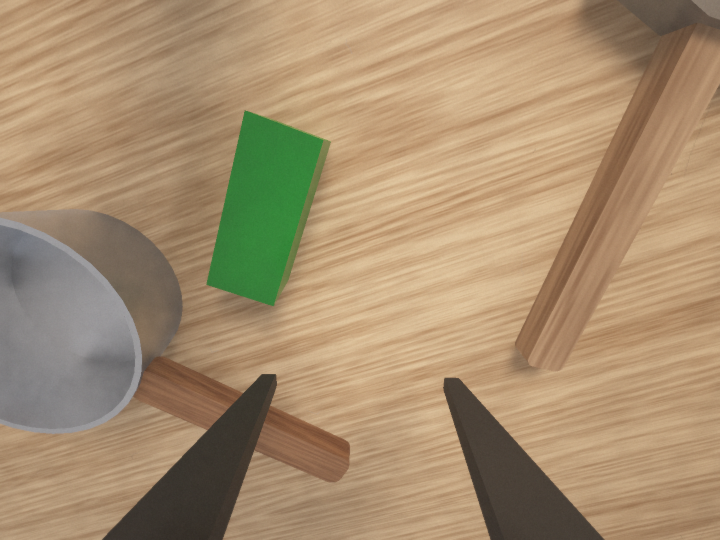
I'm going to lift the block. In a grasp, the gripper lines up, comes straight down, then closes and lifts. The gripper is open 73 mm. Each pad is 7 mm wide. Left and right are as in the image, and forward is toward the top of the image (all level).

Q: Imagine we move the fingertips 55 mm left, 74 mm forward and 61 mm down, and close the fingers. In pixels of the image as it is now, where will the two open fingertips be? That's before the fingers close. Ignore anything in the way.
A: [188, 190] and [325, 192]

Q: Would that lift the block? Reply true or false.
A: true

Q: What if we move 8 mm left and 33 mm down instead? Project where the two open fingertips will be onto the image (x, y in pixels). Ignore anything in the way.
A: [276, 339] and [414, 342]

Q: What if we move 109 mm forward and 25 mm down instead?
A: [268, 110] and [452, 113]

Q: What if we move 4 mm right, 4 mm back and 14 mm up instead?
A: [278, 409] and [460, 413]
